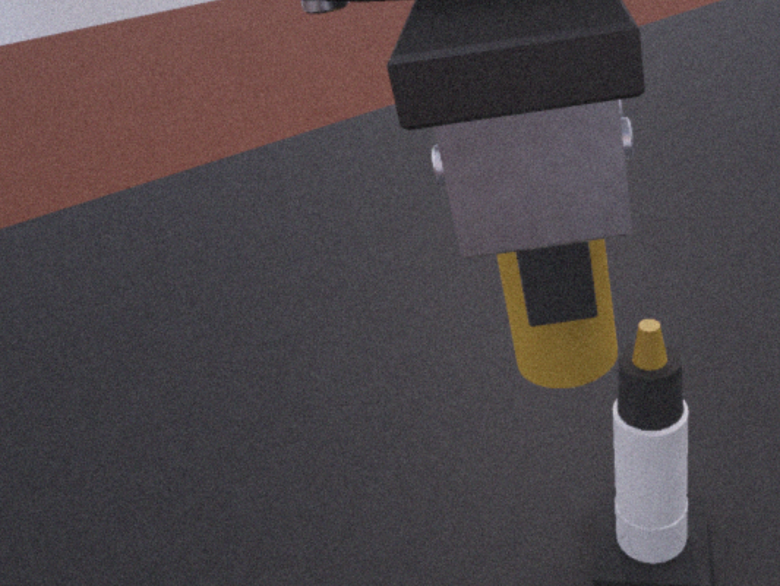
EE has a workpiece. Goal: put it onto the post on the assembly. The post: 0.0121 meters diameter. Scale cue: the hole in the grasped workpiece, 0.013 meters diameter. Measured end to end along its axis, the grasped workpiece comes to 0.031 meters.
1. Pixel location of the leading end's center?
(567, 357)
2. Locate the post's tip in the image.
(649, 325)
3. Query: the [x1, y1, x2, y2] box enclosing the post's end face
[638, 319, 660, 331]
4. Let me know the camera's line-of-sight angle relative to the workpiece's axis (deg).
54
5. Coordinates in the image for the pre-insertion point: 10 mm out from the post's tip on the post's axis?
(648, 275)
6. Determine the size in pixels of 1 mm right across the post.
5.9
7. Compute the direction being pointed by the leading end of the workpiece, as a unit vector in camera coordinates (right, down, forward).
[0.13, 0.88, 0.46]
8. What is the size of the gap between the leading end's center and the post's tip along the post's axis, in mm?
1.5
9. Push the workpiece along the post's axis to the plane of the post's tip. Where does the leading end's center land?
(568, 364)
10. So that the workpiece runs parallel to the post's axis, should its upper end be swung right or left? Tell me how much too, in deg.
4° right
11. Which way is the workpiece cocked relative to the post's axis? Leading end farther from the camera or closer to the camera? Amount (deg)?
1° closer
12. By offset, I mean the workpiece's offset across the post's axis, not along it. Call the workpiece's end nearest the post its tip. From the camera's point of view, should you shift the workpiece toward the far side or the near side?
The far side
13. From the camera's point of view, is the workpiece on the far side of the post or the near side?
The near side
